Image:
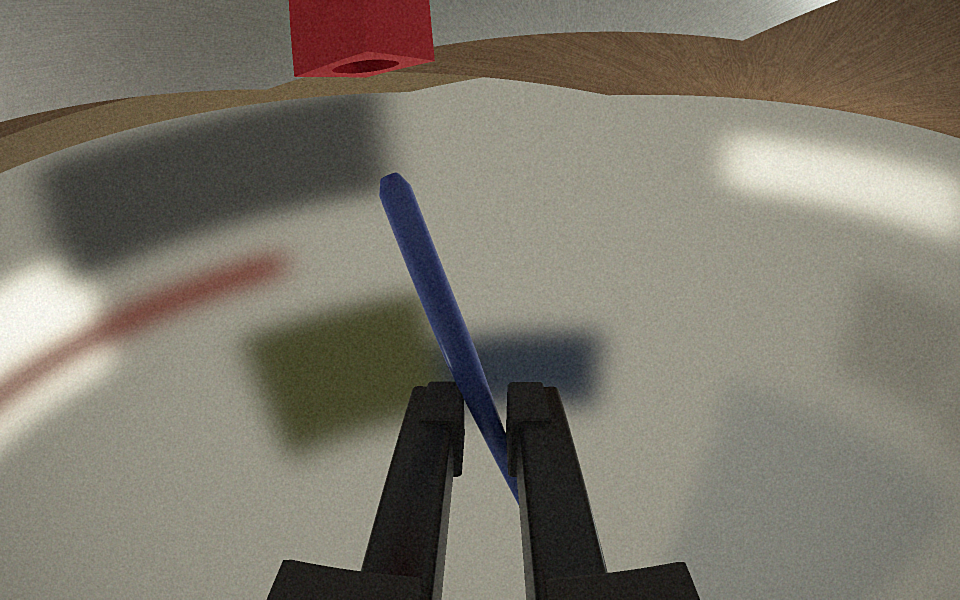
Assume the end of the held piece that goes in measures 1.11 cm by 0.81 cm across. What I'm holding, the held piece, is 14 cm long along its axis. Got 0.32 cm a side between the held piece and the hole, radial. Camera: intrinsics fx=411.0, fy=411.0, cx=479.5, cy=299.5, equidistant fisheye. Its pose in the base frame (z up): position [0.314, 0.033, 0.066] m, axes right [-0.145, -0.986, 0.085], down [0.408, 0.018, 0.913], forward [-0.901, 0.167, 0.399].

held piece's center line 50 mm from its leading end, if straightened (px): (416, 346)
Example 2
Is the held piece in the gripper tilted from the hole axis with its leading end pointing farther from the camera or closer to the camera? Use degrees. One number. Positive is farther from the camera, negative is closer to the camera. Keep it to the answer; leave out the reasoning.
+17
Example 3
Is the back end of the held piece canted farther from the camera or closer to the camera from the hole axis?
closer
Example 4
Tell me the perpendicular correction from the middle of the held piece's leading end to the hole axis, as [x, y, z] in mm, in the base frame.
[4.1, 1.4, 0.0]
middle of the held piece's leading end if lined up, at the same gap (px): (379, 179)
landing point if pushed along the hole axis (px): (377, 67)
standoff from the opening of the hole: 29.1 mm
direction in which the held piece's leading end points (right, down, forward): [-0.36, -0.92, -0.15]
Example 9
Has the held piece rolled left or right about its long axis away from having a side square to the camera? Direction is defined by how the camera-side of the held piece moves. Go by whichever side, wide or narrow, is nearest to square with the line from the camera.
left
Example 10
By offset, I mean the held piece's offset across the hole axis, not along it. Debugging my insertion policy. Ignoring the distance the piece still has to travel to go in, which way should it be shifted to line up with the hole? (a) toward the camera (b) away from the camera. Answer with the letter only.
a
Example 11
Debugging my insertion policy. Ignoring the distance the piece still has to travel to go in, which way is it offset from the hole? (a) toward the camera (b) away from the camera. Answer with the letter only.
b
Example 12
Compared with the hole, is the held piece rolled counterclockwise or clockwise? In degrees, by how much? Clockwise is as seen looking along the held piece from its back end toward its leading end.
clockwise, 26°
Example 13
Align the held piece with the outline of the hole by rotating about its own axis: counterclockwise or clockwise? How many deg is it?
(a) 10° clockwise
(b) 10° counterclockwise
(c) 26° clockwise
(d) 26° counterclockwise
d
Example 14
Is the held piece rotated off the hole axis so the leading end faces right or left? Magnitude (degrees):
left, 13°
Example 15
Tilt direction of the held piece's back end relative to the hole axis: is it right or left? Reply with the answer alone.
right
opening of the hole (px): (366, 66)
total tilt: 21°
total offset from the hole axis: 4.4 mm
